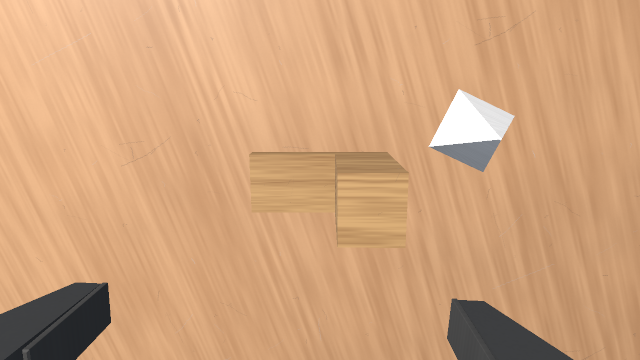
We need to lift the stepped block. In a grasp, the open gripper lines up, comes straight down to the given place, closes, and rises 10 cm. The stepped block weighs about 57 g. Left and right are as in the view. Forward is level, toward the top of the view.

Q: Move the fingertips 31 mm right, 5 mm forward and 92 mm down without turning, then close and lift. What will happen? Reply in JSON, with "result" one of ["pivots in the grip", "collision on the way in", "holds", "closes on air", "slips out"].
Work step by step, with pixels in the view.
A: Open fingertips: (275, 194) and (456, 202)
Their height above the table: 57 mm
Way in: clear.
The fingers overlap it by 9 mm from their tips.
Width at the pads: 31 mm
Once gripped, the pads press on it head-on.
Weight: about 57 g
Center of mass: (349, 190), 10 mm horizontally from the middle of where it's gripped
The pads can hold that.
Answer: {"result": "holds"}
